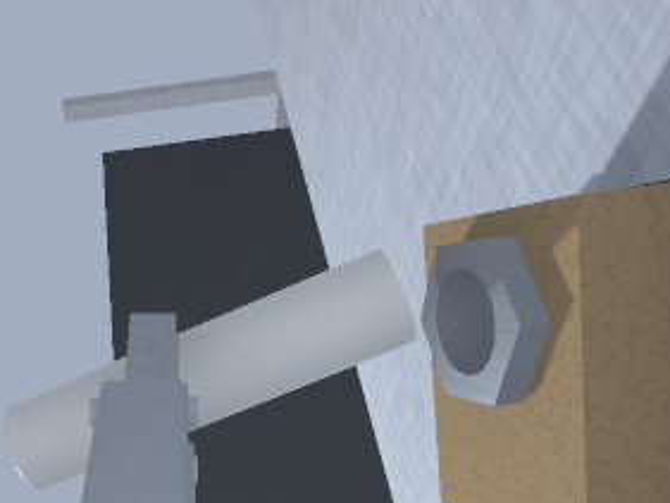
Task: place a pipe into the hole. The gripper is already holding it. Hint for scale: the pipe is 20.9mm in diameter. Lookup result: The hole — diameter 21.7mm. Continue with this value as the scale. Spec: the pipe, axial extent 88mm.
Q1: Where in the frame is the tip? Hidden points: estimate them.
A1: (395, 295)
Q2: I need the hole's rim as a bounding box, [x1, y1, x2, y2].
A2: [436, 268, 495, 375]
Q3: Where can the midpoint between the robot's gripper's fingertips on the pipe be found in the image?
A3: (157, 386)
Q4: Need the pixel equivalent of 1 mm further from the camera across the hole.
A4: 2.7
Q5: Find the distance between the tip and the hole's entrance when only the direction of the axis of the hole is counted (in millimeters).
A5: 10.4 mm
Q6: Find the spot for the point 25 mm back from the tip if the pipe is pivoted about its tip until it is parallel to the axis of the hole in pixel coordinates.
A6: (279, 311)
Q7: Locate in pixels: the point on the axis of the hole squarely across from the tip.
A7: (414, 329)
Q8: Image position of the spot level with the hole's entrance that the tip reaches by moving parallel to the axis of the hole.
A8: (442, 289)
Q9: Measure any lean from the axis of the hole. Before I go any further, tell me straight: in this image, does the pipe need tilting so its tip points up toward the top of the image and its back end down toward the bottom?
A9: No
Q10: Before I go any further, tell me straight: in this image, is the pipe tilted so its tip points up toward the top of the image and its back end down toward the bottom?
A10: Yes
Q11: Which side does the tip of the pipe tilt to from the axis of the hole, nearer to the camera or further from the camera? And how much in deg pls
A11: Nearer, 15 degrees
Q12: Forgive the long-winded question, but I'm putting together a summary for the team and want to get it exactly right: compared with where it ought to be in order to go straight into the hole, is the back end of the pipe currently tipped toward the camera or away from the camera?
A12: Away
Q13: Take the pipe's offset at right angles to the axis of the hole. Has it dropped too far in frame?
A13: No
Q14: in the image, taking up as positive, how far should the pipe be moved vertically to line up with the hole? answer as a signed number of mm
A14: -7.3 mm
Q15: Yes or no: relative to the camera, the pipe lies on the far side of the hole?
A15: Yes
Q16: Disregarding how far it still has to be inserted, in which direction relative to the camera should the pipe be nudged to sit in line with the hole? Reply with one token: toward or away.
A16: toward
